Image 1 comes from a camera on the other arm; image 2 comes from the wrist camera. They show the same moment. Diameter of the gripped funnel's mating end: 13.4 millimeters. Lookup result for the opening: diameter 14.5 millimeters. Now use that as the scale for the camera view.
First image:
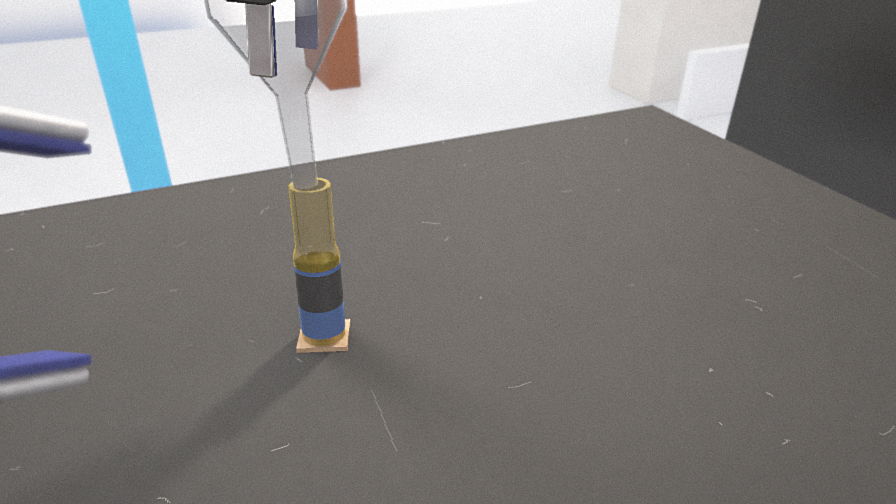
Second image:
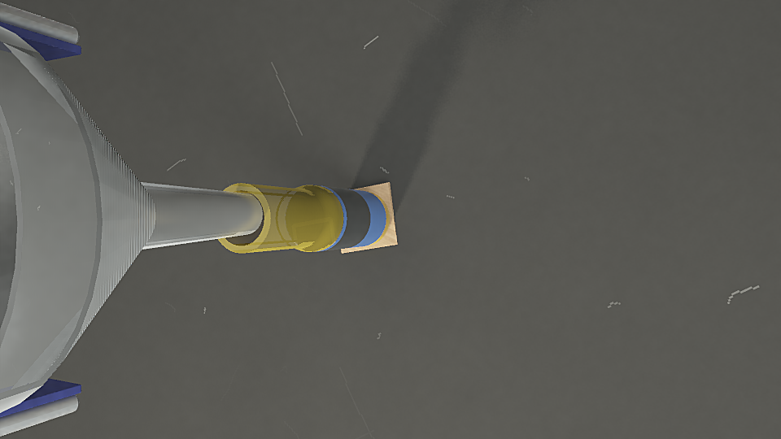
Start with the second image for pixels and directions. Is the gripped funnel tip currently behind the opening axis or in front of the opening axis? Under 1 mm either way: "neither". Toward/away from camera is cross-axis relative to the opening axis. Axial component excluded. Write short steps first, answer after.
The second image: leading end at [244, 214], opening at [240, 218]
The first image: leading end at [305, 184], opening at [309, 184]
Let g be the gap along the axis, d the offset away from the second image's camera, and s the offset downward in the second image
s ≈ -1.1 mm
In the second image it looks -0.9 mm out along the axis: 0.59 g + 0.81 d = -0.9
In the first image it looks 0.3 mm out along the axis: 0.93 g - 0.11 d + 0.34 s = 0.3
Solving: g = 0.5 mm, d = -1.5 mm
=> in front

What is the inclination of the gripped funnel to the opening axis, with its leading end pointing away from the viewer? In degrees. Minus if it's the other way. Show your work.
If it were straight, the gripped funnel would be seen about 36° from end-on
It's seen about 33° from end-on
Its back end leans 36 - 33 = 3° toward the viewer, so its leading end points away from the viewer
=> 3

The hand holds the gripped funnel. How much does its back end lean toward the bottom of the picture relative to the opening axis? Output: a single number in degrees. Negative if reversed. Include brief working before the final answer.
Leading end at [244, 214]
50 mm back along its center line: [82, 216]
If it were straight, that would be at [69, 211]
The difference has a component of 5.2 px toward the bottom of the picture
At about 5.77 px/mm, that's 5.2 / 5.77 = 0.9 mm
Its back end leans asin(0.9 / 50) = 1° that way, so its leading end points toward the top of the picture
=> 1

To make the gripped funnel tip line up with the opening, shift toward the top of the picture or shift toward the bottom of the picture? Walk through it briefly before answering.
Leading end at [244, 214], opening at [240, 218]
Gap along the axis ≈ 0.5 mm
Pushed straight in, it lands at [245, 214]
Its miss has a component of 4.1 px toward the top of the picture
Scale that way ≈ 3.84 px/mm
Offset = 4.1 / 3.84 = 1.1 mm
=> down
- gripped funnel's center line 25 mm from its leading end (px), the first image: [296, 129]
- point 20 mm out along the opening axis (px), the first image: [305, 141]
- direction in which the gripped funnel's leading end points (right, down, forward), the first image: [0.04, 0.90, 0.44]
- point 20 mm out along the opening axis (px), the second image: [186, 217]
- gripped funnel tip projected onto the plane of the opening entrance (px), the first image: [305, 185]
